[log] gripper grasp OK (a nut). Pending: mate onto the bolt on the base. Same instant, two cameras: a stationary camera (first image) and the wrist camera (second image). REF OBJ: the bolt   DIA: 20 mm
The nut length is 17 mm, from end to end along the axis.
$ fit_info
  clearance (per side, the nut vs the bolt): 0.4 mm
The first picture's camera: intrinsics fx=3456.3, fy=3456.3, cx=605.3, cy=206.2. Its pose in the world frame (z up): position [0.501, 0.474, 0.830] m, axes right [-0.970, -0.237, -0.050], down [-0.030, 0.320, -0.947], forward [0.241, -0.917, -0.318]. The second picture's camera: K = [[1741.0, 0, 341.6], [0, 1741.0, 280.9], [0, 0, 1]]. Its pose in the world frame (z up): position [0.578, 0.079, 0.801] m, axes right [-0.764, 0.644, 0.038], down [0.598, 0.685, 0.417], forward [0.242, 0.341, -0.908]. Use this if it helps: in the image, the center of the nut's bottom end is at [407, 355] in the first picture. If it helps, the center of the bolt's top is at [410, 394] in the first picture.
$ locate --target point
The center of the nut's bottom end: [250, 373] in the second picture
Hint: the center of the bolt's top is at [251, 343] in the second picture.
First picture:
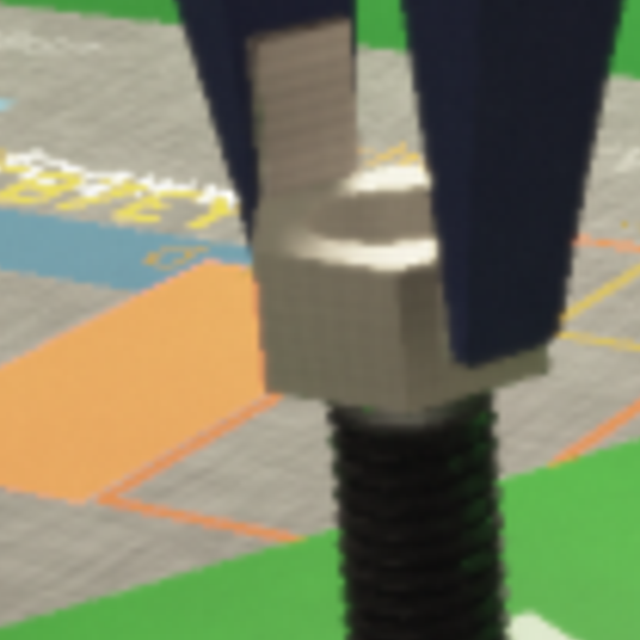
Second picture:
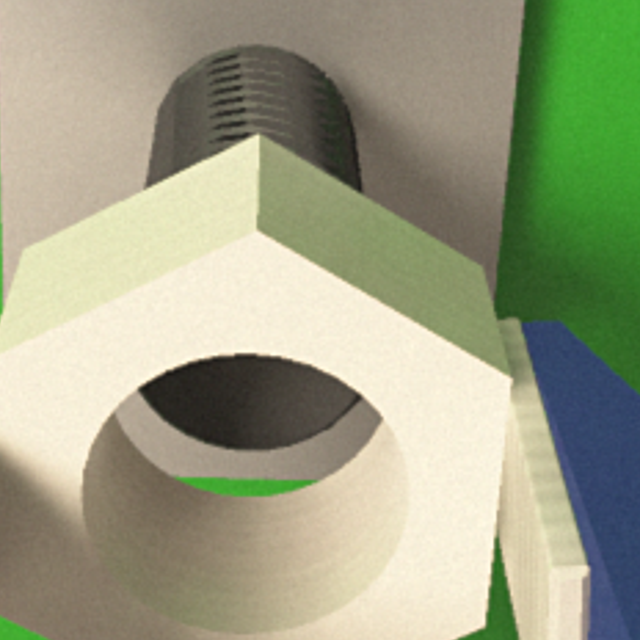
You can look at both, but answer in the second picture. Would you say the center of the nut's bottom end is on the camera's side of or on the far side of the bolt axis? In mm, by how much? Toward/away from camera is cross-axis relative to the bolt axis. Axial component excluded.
0.0 mm
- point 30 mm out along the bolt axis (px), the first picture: [392, 146]
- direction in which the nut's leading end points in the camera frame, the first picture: [0.06, 0.95, 0.31]
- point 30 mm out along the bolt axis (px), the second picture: [246, 571]
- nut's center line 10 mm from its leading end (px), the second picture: [248, 443]
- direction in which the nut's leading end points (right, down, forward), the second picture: [-0.03, -0.42, 0.91]
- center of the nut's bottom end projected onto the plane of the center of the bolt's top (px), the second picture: [251, 343]
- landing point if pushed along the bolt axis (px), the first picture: [410, 394]
